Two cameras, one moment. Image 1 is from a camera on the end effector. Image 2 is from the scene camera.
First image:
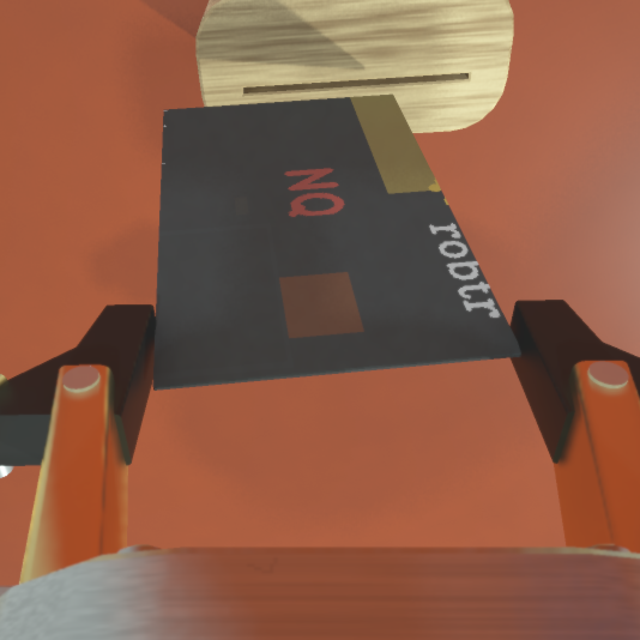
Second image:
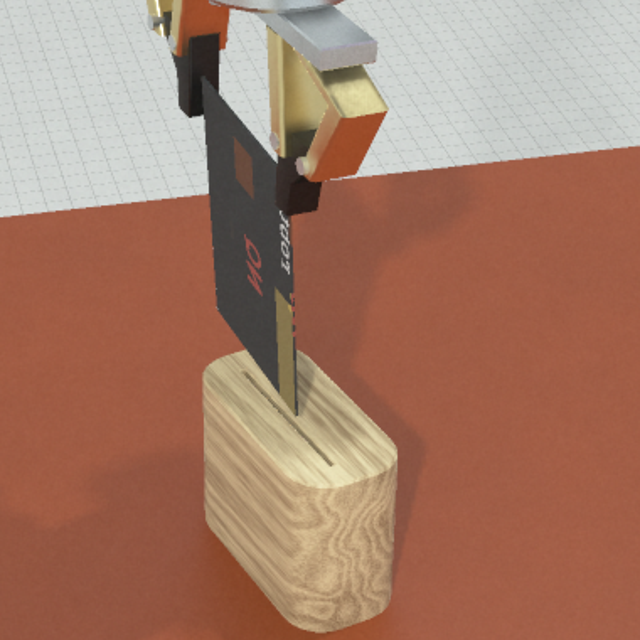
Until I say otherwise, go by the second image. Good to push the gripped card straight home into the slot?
No. Swing the gripped card's rear end 2 degrees right and 8 degrees farther from the camera, pivoting on its tip. Turn it 2 degrees counterclockwise, as seen from its rear end. Move the gripped card 9.1 mm right and 15.9 mm closer to the camera. Then slide it straight in.
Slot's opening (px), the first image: x=355, y=83
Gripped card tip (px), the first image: x=279, y=103
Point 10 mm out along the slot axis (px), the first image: x=358, y=98
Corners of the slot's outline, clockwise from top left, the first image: x=246, y=87, x=465, y=73, x=465, y=80, x=246, y=93
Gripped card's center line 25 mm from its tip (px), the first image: x=291, y=157
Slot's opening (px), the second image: x=286, y=415
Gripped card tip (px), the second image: x=256, y=361
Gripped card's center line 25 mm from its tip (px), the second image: x=253, y=297
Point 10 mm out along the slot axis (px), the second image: x=287, y=387
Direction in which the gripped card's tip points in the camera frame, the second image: [0.01, 0.74, 0.68]
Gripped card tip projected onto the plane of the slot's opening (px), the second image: x=256, y=385
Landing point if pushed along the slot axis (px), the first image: x=279, y=90

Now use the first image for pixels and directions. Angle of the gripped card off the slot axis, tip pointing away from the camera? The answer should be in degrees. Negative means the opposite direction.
-6
